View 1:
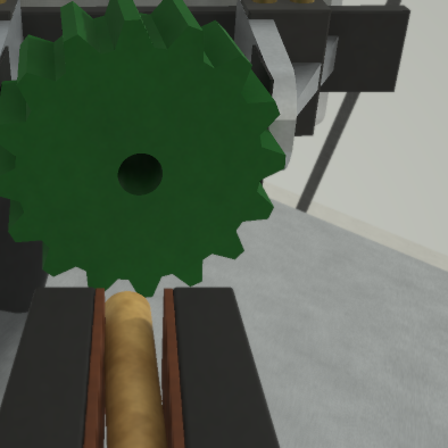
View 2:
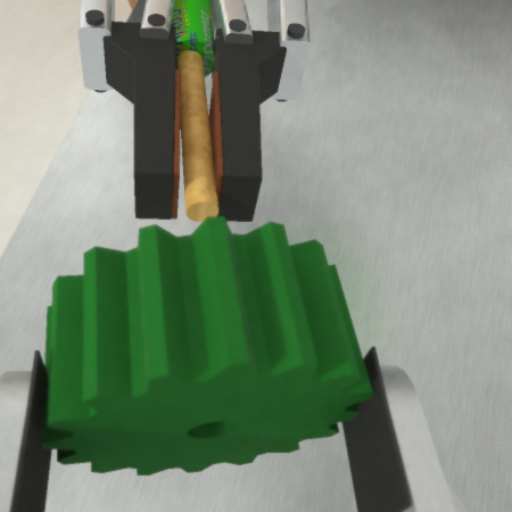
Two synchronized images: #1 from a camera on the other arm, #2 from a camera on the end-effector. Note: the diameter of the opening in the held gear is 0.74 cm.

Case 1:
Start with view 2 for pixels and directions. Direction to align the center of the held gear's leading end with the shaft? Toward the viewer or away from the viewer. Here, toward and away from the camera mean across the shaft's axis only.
Away

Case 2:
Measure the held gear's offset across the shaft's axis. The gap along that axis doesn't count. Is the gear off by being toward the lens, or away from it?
Toward the lens, 9.4 mm.

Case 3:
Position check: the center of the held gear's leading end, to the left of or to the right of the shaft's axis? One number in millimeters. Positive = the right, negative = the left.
-2.4

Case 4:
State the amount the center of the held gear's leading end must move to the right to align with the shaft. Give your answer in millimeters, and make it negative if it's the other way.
+2.4

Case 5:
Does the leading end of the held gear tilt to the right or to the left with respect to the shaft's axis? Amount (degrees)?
2.8 degrees left

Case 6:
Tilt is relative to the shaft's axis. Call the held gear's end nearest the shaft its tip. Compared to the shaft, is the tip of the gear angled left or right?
Left.
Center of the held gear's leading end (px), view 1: [140, 174]
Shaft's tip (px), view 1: [126, 311]
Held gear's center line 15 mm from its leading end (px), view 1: [131, 140]
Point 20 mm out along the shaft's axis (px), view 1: [121, 242]
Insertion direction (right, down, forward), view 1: [0.05, 0.58, -0.81]
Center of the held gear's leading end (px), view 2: [196, 302]
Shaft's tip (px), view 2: [202, 212]
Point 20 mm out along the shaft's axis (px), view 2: [209, 296]
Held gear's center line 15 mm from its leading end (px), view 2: [206, 388]
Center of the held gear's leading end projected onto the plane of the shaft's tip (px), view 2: [188, 184]
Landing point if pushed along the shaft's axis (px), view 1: [151, 255]
